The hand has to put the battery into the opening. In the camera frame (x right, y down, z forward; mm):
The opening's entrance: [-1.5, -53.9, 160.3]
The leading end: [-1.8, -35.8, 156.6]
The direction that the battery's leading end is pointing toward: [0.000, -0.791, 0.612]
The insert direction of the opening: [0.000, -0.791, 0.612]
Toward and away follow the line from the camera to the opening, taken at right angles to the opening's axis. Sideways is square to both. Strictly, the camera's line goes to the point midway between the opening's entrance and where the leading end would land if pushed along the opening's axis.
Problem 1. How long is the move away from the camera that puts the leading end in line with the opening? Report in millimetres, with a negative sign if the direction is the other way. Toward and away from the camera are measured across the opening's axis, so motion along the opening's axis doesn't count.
-8.2
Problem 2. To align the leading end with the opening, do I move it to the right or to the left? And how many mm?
0.2 mm right
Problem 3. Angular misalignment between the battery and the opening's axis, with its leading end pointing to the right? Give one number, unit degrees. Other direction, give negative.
0.0
